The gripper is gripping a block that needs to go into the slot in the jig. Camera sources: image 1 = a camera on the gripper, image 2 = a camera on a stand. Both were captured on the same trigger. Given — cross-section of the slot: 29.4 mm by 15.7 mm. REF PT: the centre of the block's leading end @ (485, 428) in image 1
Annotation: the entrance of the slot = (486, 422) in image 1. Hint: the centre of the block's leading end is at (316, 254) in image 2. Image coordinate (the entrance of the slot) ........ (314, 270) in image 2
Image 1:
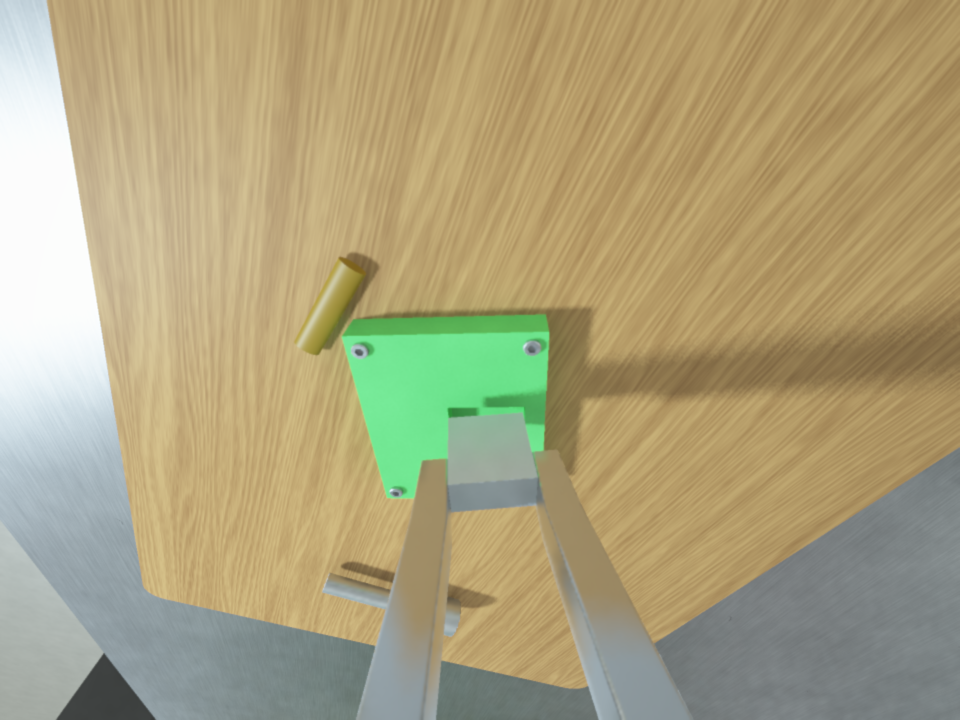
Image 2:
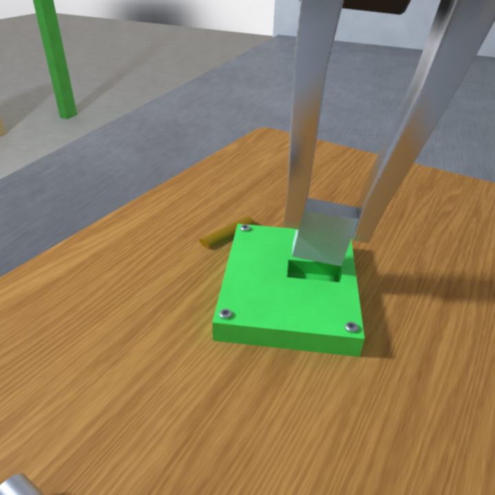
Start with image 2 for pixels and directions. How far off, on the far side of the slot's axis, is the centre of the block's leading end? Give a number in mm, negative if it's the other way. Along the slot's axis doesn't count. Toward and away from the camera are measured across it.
4.5
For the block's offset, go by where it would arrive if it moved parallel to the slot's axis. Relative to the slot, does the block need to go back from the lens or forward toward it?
Forward toward the lens, 4.5 mm.
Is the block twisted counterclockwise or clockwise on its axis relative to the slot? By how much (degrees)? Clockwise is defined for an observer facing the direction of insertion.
1° clockwise
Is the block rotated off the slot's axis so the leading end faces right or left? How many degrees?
7° left
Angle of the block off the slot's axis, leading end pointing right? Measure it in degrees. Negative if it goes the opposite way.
-7
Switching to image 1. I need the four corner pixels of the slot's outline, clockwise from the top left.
(447, 407), (524, 407), (524, 437), (451, 437)
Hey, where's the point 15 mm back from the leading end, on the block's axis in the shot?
(489, 459)
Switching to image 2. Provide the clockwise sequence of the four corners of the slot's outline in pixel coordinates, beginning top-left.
(288, 259), (340, 264), (342, 282), (287, 277)
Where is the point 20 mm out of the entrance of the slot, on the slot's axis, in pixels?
(319, 240)
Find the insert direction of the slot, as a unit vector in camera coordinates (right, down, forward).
[-0.03, 0.81, 0.59]
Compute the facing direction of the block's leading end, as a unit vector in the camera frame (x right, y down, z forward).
[-0.14, 0.79, 0.60]
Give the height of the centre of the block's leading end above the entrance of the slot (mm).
8.0
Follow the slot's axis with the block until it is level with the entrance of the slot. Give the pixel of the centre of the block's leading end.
(314, 265)
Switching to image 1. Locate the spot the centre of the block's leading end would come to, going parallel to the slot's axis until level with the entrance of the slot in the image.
(486, 414)
